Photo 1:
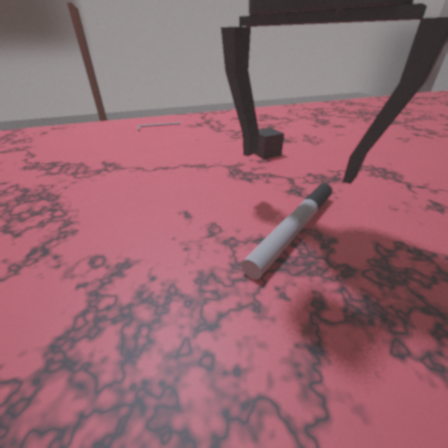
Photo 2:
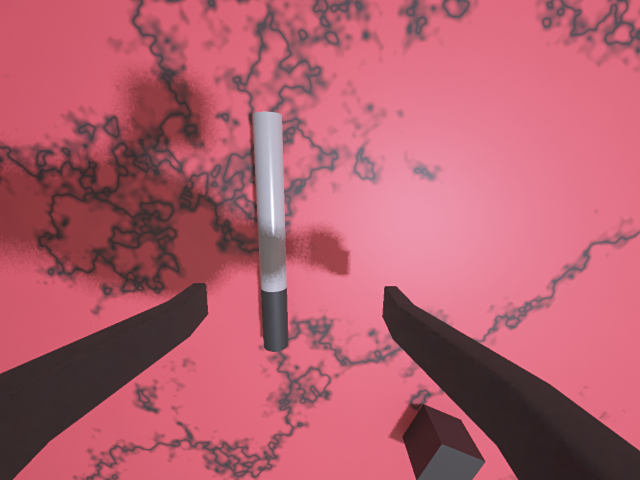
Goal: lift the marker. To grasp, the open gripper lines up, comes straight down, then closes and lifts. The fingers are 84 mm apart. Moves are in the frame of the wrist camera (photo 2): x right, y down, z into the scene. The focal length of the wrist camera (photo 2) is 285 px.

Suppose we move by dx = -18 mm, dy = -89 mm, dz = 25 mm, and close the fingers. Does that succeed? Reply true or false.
true

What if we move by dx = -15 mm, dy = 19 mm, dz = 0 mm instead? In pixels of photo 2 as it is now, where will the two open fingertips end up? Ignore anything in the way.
(176, 339) and (352, 341)

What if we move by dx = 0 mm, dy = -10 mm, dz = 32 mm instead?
(228, 270) and (371, 273)

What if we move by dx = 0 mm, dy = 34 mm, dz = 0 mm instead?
(207, 370) and (383, 372)
